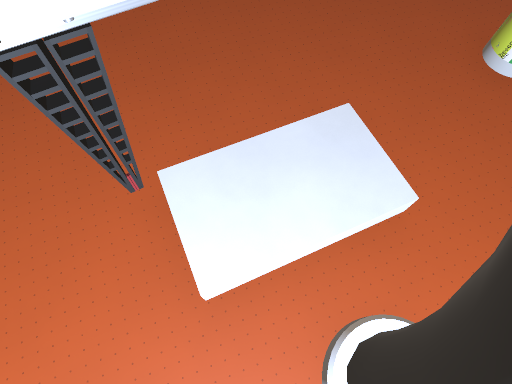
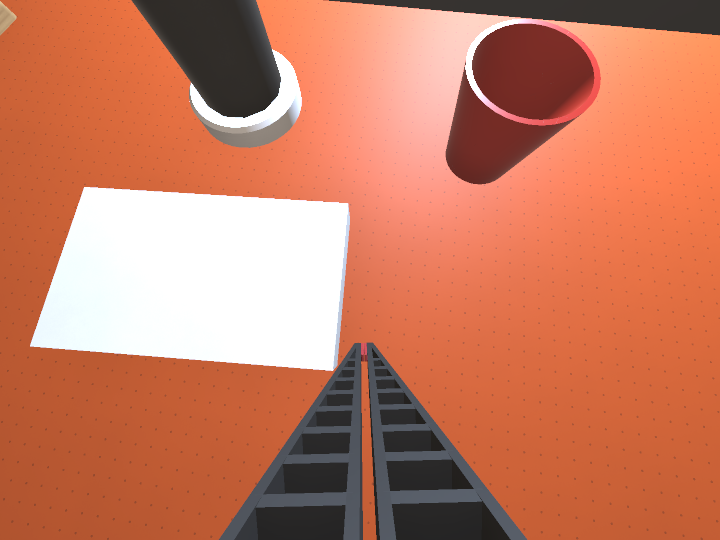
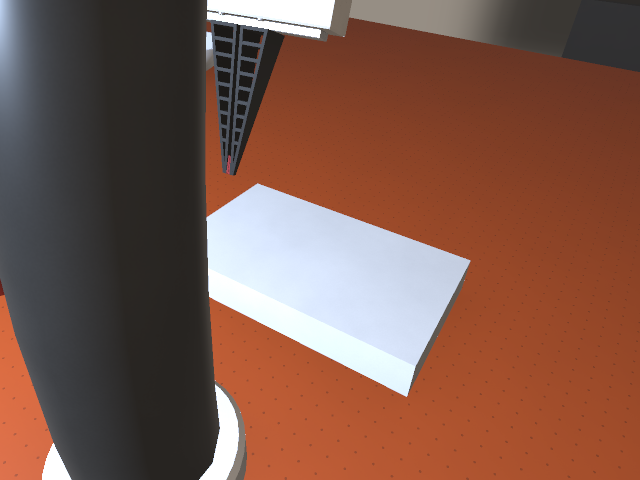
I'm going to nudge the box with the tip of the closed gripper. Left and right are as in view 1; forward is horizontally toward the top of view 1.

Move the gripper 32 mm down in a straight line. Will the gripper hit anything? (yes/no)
no
